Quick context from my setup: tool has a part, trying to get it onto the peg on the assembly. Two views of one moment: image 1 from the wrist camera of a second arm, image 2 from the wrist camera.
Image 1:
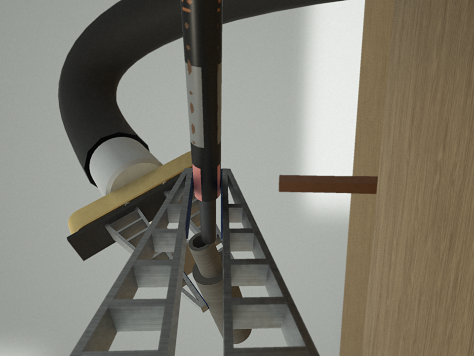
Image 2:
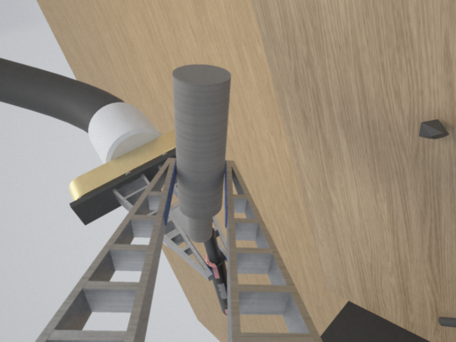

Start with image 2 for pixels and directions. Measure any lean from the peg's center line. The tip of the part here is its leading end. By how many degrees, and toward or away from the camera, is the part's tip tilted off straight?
10 degrees, toward the camera.
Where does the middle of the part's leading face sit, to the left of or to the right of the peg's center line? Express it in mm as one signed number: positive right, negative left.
-4
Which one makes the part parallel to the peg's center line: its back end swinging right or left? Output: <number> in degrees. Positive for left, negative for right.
12
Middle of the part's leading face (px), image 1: [200, 241]
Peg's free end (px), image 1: [208, 237]
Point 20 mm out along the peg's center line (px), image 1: [209, 260]
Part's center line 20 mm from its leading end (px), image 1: [210, 265]
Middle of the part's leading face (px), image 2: [200, 233]
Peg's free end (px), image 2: [207, 232]
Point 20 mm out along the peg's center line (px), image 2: [202, 211]
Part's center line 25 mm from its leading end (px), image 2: [200, 199]
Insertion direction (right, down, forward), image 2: [0.09, 0.65, 0.75]
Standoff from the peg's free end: 2 mm
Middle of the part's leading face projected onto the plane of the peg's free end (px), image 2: [200, 235]
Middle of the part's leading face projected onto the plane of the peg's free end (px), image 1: [200, 239]
